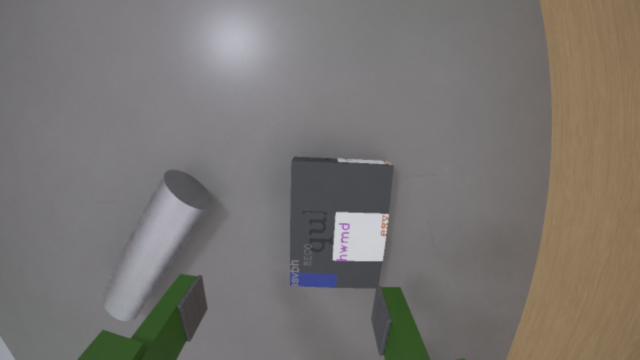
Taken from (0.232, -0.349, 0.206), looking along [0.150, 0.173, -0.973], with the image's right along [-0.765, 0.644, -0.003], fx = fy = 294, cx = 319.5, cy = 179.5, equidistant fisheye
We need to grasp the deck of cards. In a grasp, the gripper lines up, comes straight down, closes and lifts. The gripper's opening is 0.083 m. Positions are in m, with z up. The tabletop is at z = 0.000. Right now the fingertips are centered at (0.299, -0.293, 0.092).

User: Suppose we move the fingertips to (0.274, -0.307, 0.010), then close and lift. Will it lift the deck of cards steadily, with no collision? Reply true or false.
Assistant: false
